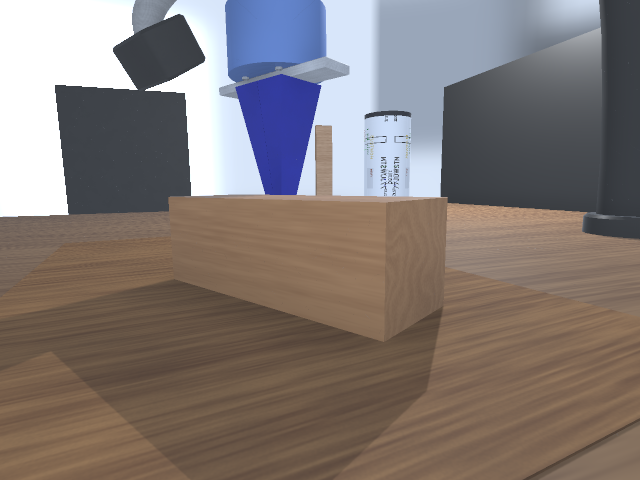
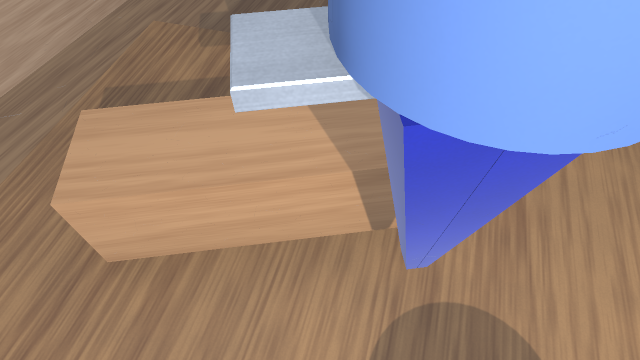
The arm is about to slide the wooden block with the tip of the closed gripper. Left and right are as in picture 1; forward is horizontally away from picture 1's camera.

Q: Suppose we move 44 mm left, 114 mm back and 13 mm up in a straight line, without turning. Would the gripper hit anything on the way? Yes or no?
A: Yes
